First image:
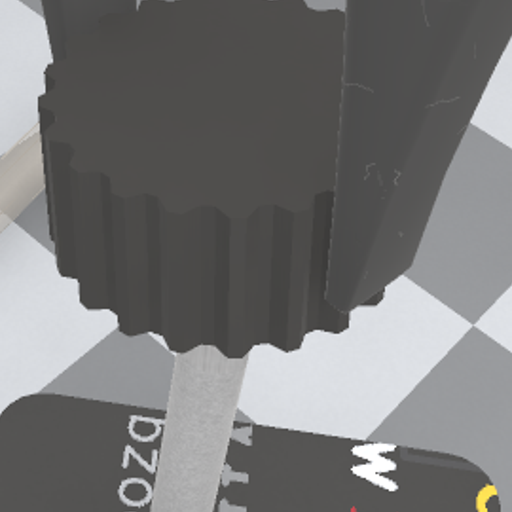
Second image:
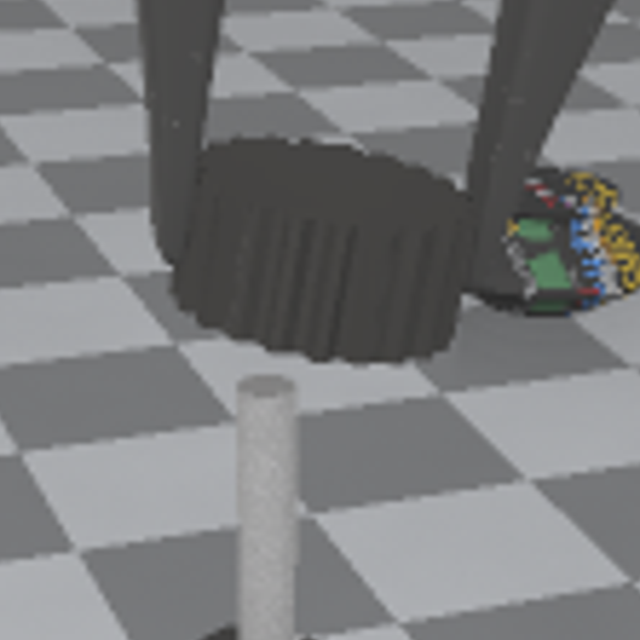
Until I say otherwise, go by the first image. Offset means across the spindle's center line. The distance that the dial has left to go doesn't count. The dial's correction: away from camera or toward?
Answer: Toward the camera.
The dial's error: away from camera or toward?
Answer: Away from the camera.
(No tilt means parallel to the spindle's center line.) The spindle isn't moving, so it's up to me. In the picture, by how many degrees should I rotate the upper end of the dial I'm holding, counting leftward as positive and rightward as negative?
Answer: -7.3°
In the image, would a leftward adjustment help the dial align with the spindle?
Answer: No
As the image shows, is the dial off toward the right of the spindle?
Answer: No
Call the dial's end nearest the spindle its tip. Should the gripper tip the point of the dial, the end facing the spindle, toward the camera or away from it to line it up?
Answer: Away from it
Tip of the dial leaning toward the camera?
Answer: Yes
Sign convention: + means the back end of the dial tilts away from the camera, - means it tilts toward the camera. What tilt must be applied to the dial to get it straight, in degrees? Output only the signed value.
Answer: -6.3
